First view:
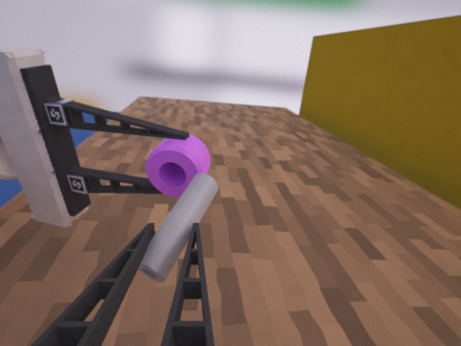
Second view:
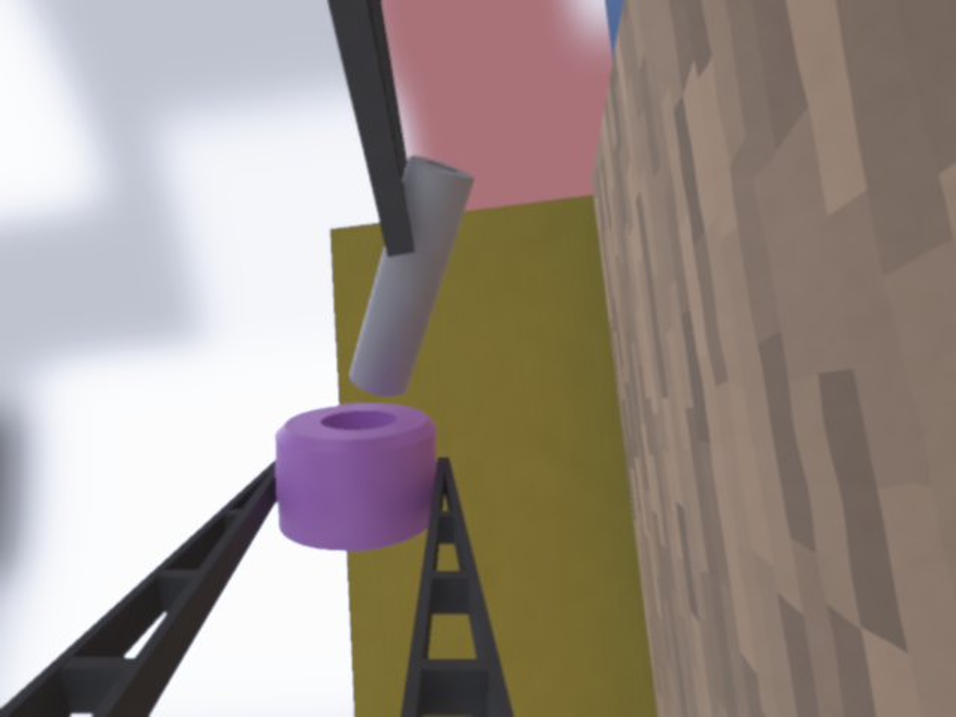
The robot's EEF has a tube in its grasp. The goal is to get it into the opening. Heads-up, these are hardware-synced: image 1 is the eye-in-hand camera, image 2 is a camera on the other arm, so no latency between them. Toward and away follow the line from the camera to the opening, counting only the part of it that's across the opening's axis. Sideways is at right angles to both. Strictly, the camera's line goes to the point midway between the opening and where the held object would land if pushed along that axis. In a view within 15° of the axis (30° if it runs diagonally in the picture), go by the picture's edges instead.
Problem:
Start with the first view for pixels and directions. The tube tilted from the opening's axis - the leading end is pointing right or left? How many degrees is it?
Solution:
4 degrees right
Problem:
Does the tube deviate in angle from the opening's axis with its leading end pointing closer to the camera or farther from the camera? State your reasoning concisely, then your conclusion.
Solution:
If it were straight, the tube would be seen about 34° from end-on
It's seen about 57° from end-on
Its rear end leans 57 - 34 = 23° farther from the camera, so its leading end points closer to the camera
Answer: Closer
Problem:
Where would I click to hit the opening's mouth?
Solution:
x=172, y=175
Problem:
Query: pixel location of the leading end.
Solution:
x=206, y=182
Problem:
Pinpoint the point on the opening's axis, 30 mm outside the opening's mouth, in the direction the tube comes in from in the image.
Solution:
x=154, y=201
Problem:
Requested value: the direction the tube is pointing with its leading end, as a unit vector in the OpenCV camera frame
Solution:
[0.40, -0.67, 0.62]
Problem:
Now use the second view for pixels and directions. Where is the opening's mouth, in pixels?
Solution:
x=359, y=419
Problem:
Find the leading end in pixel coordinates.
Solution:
x=378, y=380
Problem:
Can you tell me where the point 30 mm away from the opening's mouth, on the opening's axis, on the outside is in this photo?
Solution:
x=356, y=295
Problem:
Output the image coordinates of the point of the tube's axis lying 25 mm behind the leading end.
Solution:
x=402, y=300
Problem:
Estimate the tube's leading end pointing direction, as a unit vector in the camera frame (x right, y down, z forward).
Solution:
[-0.32, 0.87, 0.37]
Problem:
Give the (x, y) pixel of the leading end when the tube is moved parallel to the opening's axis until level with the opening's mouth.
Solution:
x=379, y=398
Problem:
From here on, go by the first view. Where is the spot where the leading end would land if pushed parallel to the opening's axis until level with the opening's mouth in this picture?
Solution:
x=208, y=178
